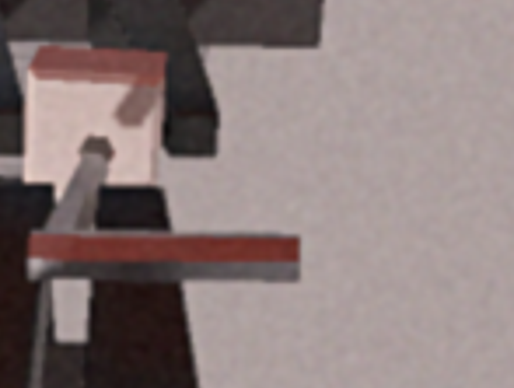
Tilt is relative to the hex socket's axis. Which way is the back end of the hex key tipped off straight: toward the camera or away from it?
The back end is tipped toward the camera.

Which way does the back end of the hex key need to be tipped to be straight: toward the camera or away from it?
The back end needs to be tipped away from the camera.

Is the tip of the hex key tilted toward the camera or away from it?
away
